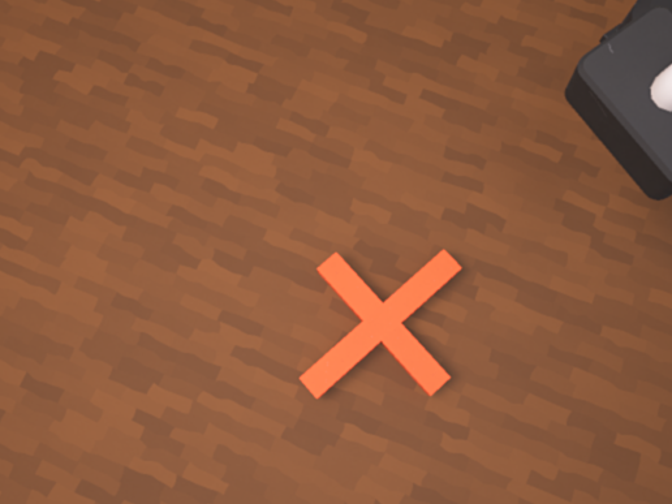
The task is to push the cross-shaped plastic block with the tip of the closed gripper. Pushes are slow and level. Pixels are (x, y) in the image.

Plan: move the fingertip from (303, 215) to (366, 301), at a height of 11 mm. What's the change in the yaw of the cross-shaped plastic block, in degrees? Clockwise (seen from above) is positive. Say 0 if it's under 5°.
0
